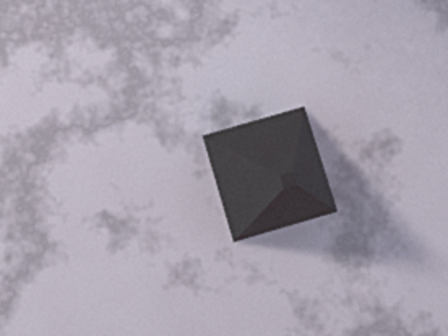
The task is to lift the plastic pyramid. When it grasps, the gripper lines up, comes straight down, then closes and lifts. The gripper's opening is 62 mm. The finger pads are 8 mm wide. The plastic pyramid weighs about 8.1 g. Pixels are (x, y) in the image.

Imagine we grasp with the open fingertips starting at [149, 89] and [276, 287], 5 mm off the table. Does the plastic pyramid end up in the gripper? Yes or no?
No
